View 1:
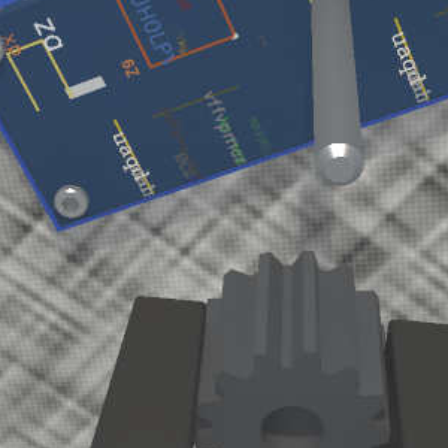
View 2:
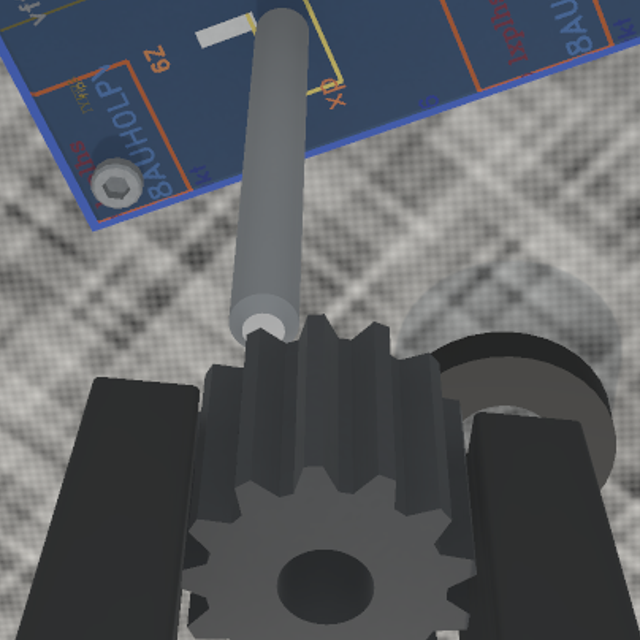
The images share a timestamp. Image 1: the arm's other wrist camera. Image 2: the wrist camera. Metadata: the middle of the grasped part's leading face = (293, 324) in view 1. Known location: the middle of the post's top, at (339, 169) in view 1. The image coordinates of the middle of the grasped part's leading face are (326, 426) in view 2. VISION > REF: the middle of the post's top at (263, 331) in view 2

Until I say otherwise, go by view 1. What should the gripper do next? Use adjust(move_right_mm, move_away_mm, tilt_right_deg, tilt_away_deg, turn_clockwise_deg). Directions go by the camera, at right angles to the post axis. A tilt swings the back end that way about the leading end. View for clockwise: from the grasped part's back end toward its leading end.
adjust(6.3, -7.3, 0, 0, 0)
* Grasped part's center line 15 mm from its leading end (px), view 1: (292, 408)
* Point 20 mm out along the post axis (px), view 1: (344, 252)
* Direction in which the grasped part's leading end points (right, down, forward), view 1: [0.06, -0.45, 0.89]
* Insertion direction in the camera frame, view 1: [0.06, -0.45, 0.89]
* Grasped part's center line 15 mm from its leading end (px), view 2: (325, 552)
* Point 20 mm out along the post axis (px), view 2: (255, 465)
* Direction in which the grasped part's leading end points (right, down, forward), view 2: [0.06, -0.45, 0.89]
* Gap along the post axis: 24.4 mm
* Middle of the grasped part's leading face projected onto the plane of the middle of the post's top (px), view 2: (328, 264)
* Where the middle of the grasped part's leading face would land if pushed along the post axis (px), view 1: (294, 216)
